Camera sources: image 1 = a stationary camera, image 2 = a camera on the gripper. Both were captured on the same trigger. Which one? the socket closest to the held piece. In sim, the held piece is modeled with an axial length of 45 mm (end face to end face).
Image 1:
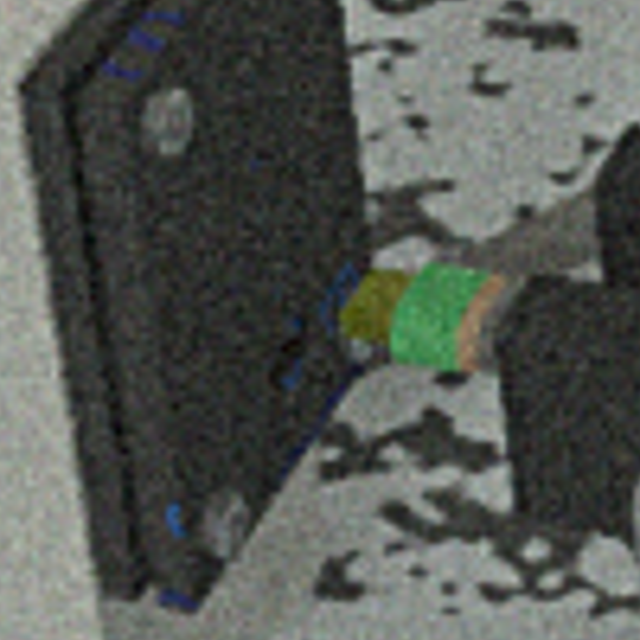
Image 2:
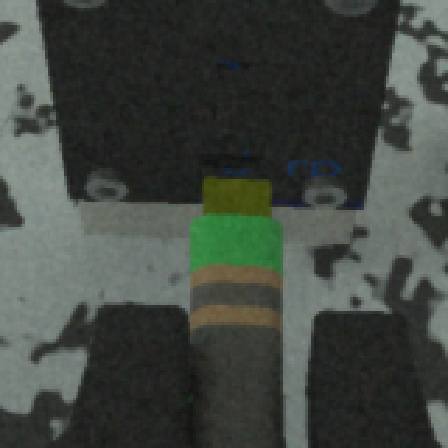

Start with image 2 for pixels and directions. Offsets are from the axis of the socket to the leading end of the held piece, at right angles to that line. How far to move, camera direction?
6.5 mm away from the camera.
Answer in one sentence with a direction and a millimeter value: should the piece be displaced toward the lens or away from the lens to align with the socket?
It should be displaced 6.5 mm away from the lens.
